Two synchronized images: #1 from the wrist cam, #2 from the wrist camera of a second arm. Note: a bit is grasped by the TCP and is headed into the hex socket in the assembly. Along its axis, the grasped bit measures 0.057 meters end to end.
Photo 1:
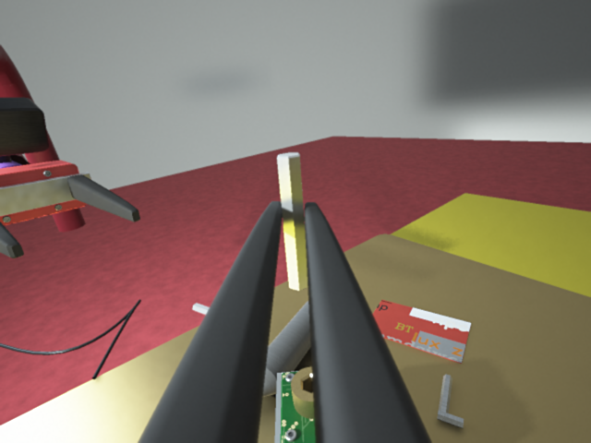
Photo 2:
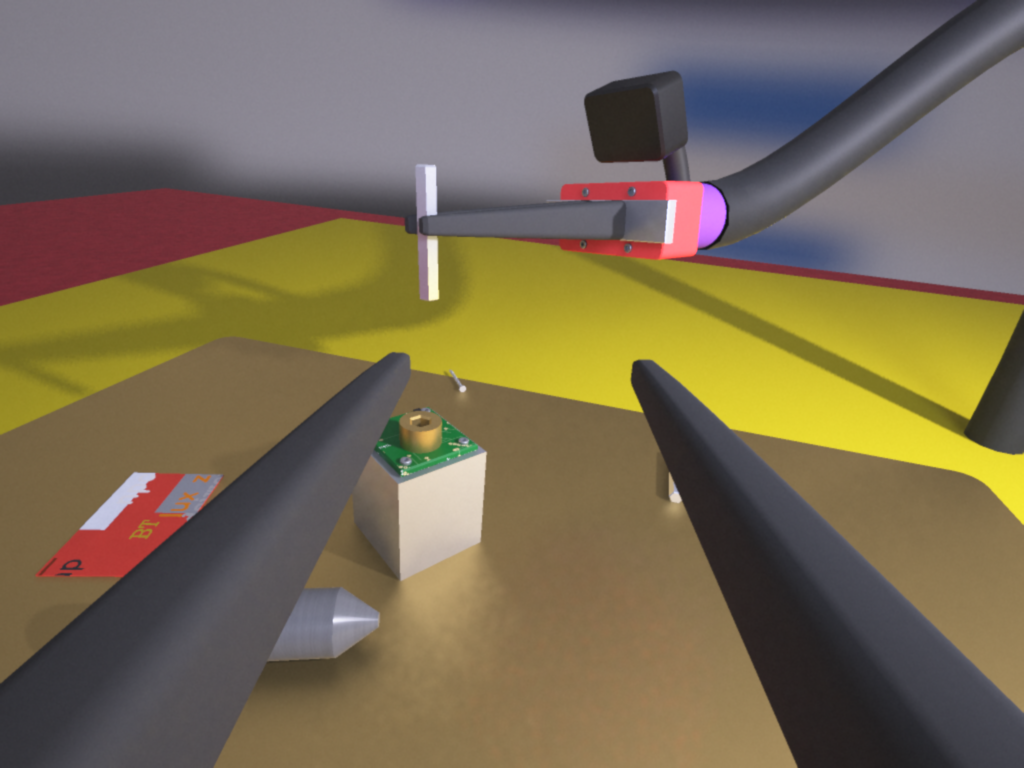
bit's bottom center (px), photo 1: (299, 285)
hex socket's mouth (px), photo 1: (310, 383)
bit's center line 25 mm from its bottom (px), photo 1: (294, 232)
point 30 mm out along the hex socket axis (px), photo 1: (305, 338)
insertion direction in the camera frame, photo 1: [0.12, 0.92, 0.37]
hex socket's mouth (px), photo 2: (420, 420)
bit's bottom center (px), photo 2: (429, 298)
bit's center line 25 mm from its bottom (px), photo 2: (427, 243)
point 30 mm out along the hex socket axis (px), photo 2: (420, 367)
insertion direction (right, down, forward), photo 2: [-0.08, 0.89, 0.44]
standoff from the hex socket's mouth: 63.4 mm
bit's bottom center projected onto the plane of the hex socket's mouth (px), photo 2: (428, 418)
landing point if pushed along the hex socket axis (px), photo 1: (312, 390)
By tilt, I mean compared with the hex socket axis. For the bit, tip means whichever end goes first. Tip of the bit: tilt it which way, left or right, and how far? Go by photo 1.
2° to the right
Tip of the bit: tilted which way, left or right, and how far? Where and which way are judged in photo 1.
2° to the left
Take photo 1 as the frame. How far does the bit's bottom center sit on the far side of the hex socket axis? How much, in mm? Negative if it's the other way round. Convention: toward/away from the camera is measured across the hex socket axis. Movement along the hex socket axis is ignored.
-4.6
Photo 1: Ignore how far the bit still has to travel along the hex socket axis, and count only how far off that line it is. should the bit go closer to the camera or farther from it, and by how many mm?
farther from the camera, 4.6 mm
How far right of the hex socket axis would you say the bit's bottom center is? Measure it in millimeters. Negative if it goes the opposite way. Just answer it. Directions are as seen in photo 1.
0.3
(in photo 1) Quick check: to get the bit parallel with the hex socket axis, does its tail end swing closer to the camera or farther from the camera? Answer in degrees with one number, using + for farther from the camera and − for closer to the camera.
-1
